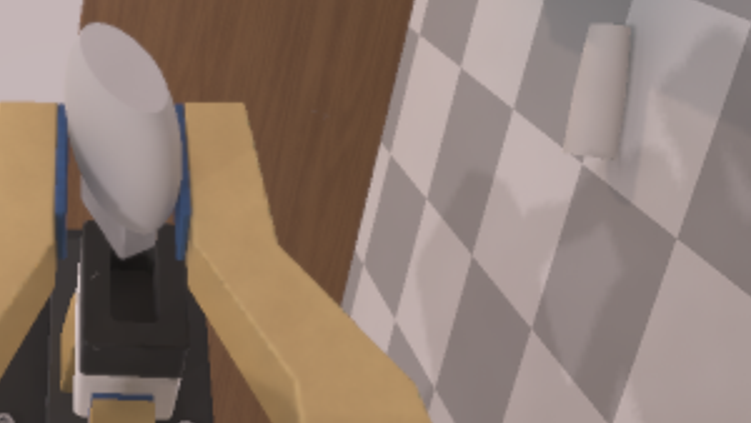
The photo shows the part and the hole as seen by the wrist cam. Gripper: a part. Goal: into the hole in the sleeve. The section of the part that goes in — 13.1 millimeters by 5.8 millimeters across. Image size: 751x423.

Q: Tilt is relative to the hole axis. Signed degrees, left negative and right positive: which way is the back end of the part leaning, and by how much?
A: -4°

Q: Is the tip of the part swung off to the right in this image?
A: Yes.

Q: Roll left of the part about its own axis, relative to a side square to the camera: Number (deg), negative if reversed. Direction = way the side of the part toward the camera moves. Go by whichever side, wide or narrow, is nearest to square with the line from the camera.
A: -29

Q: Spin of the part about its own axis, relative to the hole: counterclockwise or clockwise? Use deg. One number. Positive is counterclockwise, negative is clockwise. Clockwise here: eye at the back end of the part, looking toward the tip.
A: 27

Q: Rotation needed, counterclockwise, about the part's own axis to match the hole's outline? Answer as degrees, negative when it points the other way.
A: -27

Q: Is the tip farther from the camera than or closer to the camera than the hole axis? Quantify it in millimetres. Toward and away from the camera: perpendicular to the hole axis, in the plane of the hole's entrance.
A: Farther, 1.2 mm

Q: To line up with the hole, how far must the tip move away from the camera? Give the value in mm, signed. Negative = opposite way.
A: -1.2

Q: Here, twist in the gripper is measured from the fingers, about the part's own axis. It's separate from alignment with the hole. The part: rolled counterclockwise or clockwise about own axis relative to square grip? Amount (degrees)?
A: Counterclockwise, 27°
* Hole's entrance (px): x=134, y=280
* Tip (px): x=117, y=222
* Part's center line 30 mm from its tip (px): x=122, y=72
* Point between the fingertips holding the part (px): x=120, y=127
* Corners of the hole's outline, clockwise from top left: x=109, y=240, x=157, y=242, x=160, y=323, x=109, y=321
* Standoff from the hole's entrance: 12.2 mm
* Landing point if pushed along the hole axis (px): x=111, y=270
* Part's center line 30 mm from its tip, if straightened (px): x=137, y=77
